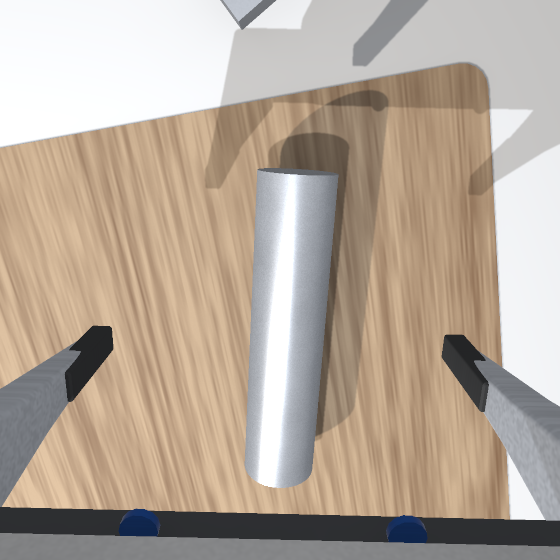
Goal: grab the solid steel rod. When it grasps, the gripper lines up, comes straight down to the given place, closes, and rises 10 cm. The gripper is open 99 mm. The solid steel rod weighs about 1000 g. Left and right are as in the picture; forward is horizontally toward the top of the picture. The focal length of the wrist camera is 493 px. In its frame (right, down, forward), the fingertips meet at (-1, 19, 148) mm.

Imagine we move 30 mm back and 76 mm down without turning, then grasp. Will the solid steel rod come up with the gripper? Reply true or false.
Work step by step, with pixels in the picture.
Open fingertips: (173, 332) and (386, 337)
Their height above the table: 15 mm
Way in: clear.
The fingers overlap it by 19 mm from their tips.
Width at the pads: 33 mm
Once gripped, the pads press on it head-on.
Weight: about 1000 g
Center of mass: (287, 331), 3 mm horizontally from the middle of where it's gripped
The pads can hold that.
Answer: true

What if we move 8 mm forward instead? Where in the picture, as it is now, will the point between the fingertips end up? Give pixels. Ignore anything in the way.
(277, 315)

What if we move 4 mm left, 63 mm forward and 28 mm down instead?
(267, 123)
